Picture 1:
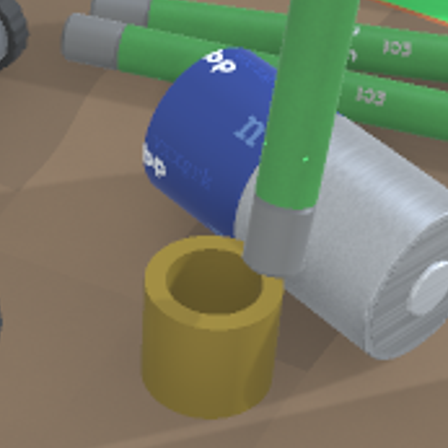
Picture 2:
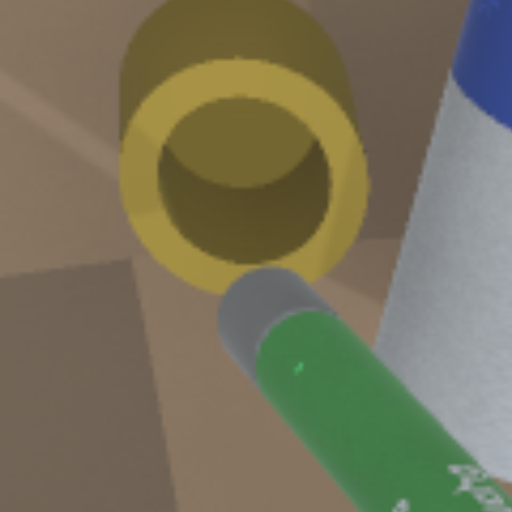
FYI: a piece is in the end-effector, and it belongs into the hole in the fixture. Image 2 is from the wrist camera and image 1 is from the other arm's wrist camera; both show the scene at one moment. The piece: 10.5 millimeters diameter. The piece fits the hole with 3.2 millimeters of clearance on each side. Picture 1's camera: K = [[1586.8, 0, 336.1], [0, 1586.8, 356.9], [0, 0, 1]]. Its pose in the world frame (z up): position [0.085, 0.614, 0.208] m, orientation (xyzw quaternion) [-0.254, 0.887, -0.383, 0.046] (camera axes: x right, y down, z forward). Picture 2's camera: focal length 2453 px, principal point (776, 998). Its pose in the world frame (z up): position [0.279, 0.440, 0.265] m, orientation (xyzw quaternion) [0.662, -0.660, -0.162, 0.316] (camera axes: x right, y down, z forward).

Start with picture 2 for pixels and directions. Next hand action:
Tilt the piece's rear end 16° left and 2° farther from the camera, pivoting on its leading end. Shift the piece 10.2 mm closer to the camera. Then slide it straight in.
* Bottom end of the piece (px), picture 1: (271, 265)
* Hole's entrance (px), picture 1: (214, 281)
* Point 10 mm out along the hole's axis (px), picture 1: (218, 237)
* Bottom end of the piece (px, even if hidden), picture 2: (265, 315)
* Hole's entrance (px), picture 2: (245, 182)
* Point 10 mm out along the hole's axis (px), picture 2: (249, 222)
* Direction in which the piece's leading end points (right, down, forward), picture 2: [-0.46, -0.55, 0.70]
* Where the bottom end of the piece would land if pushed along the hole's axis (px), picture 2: (261, 280)
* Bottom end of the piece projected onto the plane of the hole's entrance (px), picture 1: (267, 301)
